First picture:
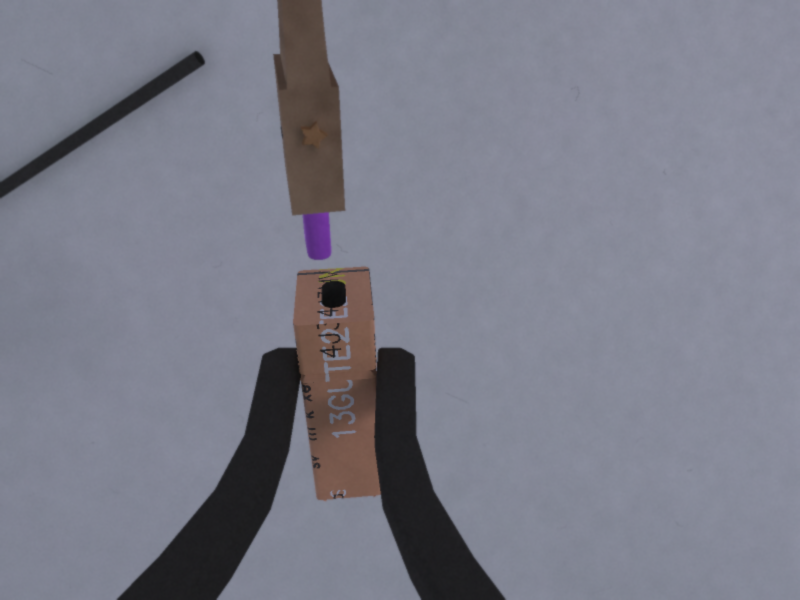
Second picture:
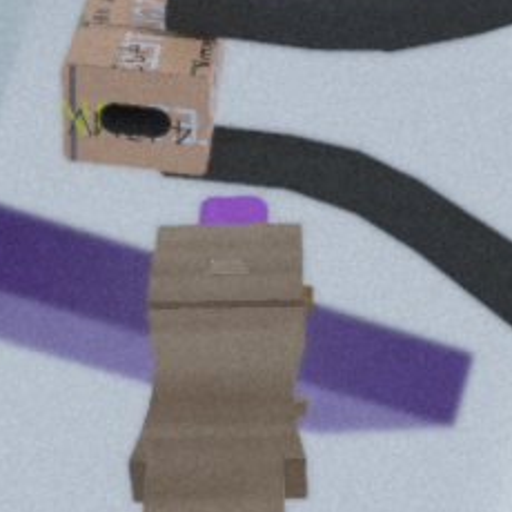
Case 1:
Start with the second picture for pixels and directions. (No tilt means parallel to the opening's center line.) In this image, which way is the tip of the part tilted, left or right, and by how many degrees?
Left, 2 degrees
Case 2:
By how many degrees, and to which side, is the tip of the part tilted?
2° to the left
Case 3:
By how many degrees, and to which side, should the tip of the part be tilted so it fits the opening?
2° to the right
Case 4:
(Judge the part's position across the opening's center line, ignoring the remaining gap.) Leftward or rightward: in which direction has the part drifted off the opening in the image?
Rightward
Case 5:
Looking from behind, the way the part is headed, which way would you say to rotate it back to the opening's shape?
Clockwise.
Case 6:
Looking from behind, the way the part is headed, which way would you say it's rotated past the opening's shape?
Counterclockwise.
